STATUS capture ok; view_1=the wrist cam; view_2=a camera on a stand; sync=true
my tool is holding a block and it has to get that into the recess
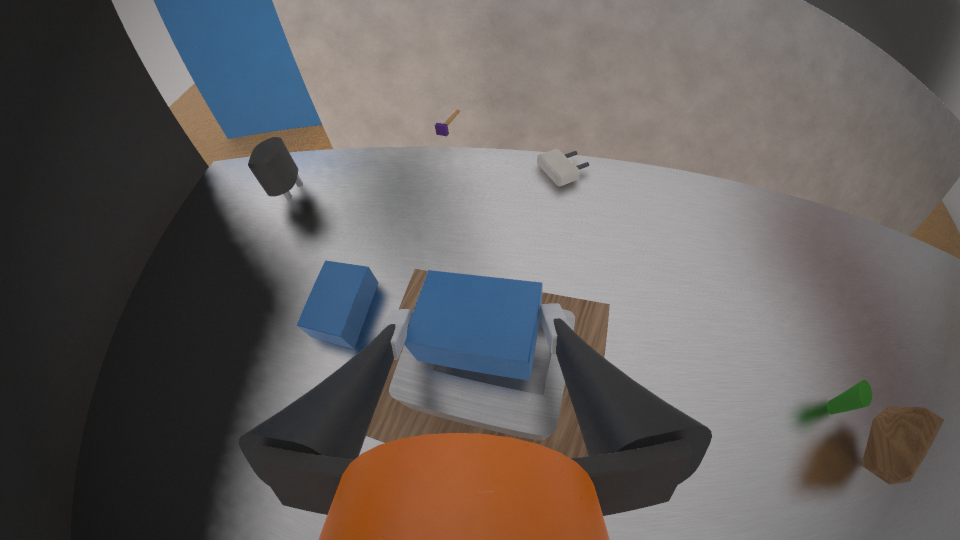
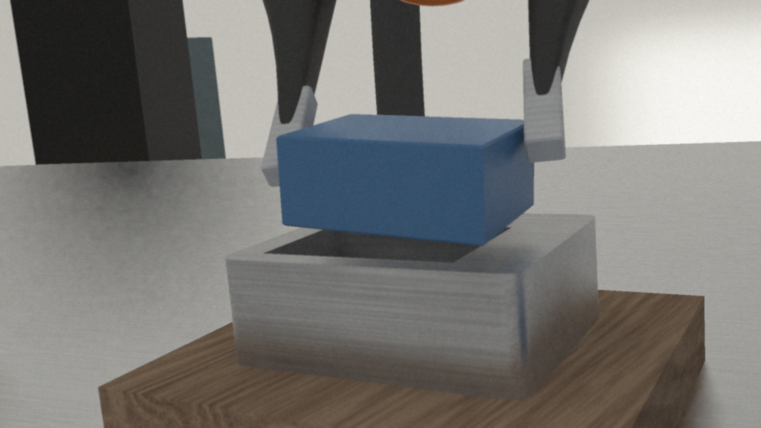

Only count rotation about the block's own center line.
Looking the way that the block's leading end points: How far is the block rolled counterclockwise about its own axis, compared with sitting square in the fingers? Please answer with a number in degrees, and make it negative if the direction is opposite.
-14
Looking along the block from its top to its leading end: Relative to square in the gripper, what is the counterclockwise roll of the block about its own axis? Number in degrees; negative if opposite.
-14
